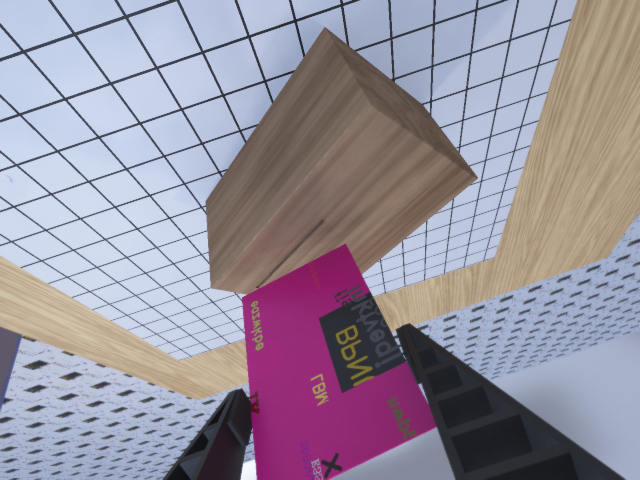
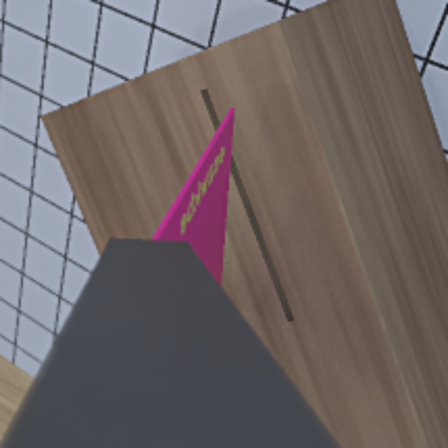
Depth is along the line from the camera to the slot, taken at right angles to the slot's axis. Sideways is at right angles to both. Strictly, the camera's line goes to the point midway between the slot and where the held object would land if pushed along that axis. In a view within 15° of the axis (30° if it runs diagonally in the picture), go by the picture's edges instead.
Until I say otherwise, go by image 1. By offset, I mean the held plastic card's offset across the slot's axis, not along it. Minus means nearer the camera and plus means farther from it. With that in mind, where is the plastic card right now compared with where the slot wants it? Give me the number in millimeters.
+1.3 mm

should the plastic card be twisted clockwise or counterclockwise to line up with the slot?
counterclockwise

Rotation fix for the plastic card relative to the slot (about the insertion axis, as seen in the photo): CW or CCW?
CCW

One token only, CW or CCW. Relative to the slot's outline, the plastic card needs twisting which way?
CCW

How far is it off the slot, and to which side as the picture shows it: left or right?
1.2 mm to the right

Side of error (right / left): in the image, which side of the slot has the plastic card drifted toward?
Right

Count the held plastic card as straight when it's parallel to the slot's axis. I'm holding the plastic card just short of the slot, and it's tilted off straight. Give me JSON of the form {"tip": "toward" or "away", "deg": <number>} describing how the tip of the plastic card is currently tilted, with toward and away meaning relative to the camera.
{"tip": "away", "deg": 17}

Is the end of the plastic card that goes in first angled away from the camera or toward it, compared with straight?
away

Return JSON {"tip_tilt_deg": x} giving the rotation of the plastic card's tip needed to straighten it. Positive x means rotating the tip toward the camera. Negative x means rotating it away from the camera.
{"tip_tilt_deg": 17}
